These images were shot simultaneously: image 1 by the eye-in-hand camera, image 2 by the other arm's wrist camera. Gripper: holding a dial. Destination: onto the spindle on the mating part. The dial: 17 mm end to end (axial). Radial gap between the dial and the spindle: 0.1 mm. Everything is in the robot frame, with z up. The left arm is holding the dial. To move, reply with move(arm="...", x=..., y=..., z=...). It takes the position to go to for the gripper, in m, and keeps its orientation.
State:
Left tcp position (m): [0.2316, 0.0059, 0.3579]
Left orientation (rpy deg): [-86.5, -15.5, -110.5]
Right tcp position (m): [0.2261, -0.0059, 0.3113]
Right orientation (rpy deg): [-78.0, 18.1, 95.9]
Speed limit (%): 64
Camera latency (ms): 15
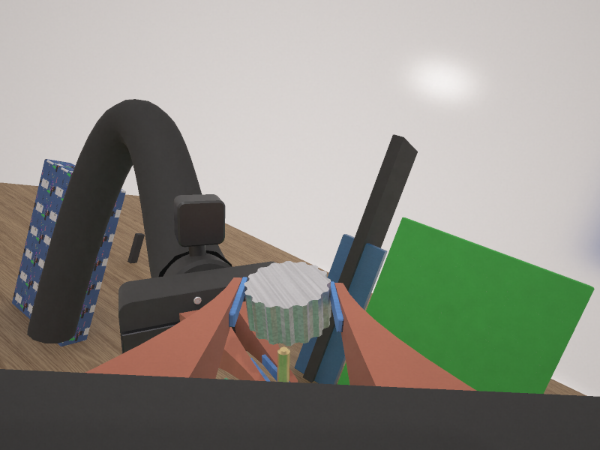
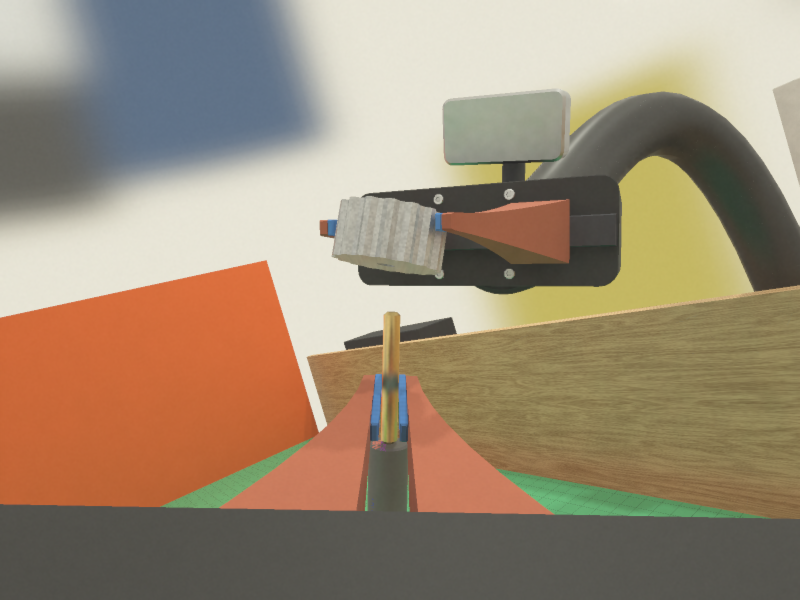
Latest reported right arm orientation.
[-78.0, 18.1, 95.9]
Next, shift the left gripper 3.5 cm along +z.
move(arm="left", x=0.2316, y=0.0059, z=0.3929)
